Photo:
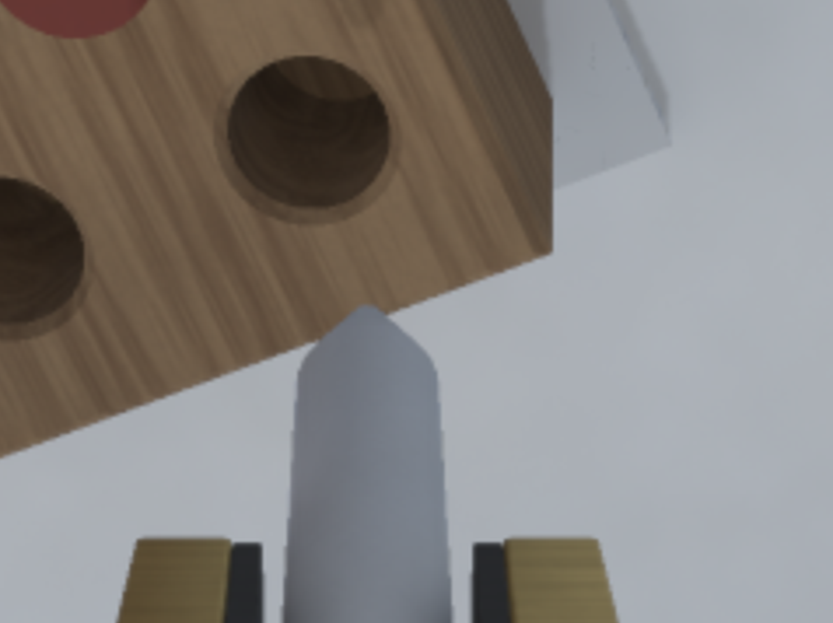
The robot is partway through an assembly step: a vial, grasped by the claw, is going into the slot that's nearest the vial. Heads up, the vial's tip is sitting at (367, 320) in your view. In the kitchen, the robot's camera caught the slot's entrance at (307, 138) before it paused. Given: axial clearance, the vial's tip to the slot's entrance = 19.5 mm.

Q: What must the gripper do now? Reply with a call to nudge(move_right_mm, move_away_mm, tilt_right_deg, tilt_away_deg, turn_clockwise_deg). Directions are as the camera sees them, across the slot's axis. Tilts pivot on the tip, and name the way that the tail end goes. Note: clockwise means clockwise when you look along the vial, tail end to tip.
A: nudge(-8.7, -5.9, -5, -1, 0)
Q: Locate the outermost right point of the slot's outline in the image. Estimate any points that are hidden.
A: (387, 157)
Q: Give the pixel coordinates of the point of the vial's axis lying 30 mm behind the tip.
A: (367, 549)
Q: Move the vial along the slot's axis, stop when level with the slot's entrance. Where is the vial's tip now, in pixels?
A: (386, 217)
